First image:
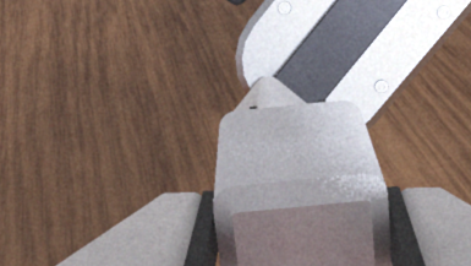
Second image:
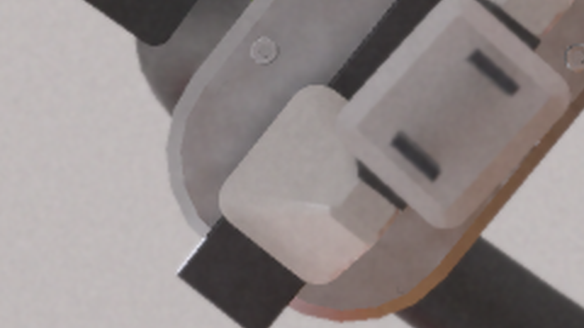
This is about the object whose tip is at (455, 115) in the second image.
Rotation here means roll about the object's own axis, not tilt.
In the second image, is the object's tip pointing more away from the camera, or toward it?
Toward

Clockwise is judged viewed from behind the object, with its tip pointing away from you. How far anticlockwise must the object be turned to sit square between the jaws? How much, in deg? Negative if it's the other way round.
-3
